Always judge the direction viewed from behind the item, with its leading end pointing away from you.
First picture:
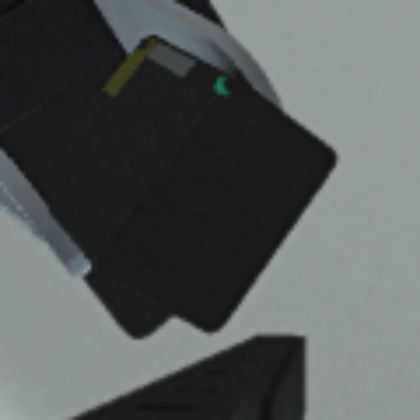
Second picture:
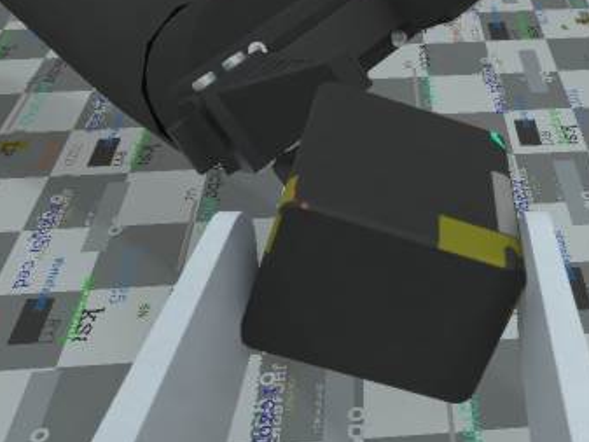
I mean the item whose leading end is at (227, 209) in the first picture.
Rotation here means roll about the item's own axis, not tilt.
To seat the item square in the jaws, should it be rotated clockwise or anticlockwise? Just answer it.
anticlockwise
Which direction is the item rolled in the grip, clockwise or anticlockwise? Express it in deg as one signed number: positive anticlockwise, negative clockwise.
-20
